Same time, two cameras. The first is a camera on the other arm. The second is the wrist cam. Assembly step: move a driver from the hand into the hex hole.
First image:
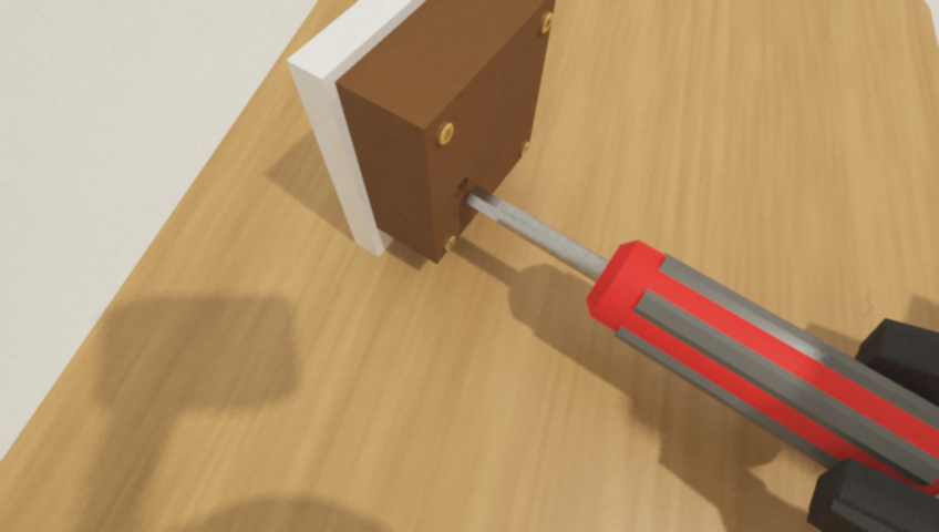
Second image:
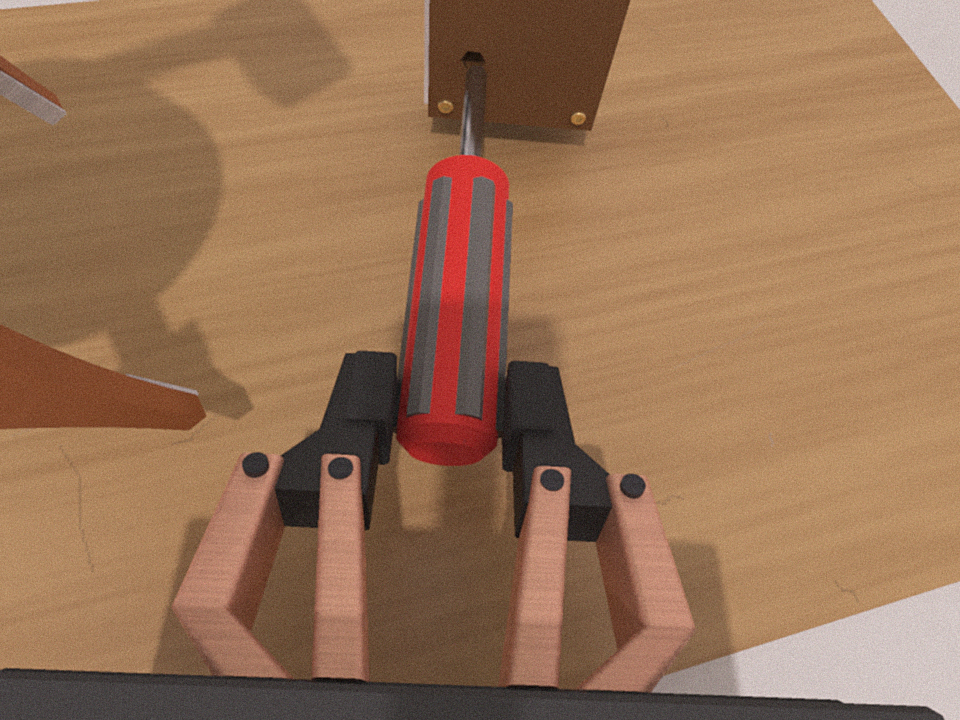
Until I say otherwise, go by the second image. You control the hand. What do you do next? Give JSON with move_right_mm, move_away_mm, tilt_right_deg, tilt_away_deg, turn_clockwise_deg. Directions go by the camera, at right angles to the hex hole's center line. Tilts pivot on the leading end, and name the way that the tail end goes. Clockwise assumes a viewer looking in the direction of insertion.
{"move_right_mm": -1.3, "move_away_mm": -1.9, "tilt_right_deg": 1, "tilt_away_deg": -1, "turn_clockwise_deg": 0}
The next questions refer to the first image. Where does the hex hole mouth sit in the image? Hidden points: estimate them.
(461, 189)
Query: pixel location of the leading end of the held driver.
(471, 194)
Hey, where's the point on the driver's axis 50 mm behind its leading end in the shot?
(642, 295)
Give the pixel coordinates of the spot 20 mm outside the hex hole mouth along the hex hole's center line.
(527, 226)
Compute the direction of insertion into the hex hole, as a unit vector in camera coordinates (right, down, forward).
[-0.83, -0.50, 0.24]
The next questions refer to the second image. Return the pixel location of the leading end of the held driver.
(476, 72)
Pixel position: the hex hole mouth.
(473, 61)
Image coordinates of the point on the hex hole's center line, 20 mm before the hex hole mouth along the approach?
(470, 111)
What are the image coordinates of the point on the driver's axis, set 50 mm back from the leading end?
(465, 208)
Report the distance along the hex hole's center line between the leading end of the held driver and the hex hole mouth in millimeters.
2.2 mm
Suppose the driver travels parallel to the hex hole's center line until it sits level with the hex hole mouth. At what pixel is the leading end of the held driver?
(477, 67)
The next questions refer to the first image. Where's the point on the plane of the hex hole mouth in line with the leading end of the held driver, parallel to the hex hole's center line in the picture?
(464, 190)
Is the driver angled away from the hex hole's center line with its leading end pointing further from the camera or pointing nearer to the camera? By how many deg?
0°
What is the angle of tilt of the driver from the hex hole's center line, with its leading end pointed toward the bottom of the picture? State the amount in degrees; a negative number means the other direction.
-1
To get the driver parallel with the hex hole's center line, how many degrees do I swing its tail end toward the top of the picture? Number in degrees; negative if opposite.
1
